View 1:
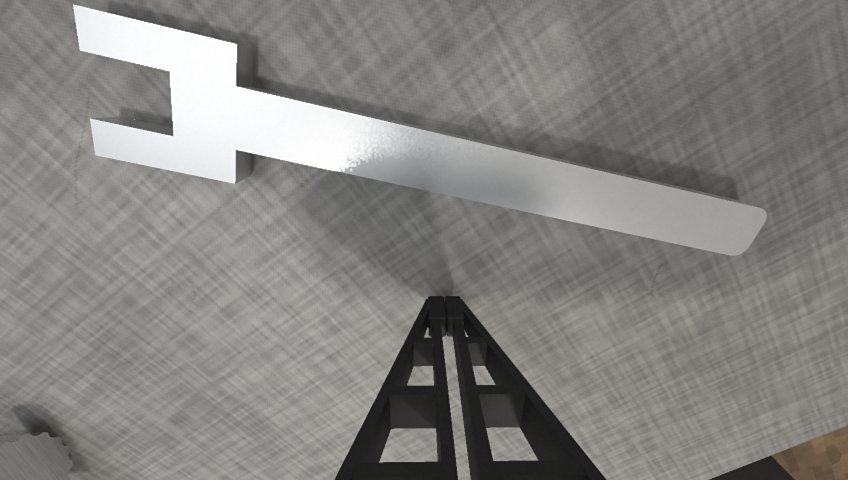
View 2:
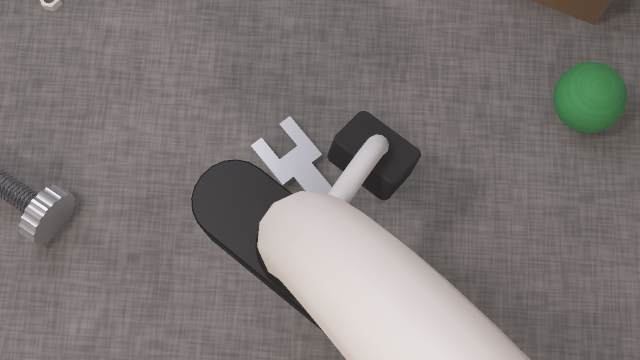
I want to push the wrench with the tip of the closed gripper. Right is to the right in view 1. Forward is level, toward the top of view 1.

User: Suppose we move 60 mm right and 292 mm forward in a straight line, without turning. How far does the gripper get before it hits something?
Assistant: About 40 mm
